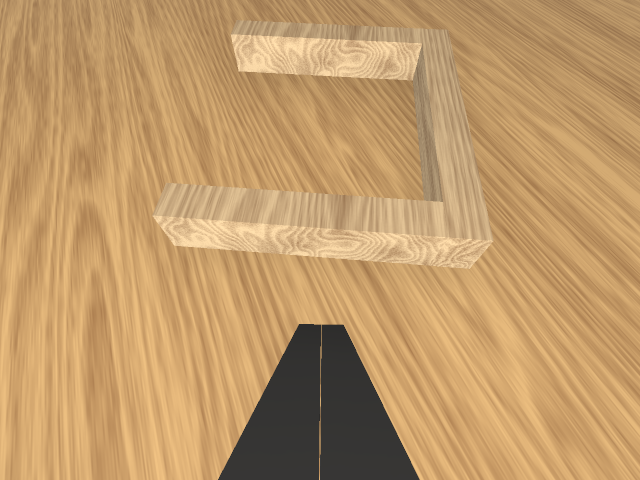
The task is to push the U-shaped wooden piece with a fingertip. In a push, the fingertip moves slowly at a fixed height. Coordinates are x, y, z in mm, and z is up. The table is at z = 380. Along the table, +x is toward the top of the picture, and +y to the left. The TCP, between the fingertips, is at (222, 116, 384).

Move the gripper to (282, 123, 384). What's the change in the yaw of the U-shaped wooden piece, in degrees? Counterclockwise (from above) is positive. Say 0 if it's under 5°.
-8

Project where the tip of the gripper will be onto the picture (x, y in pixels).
(301, 188)

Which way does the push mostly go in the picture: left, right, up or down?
up
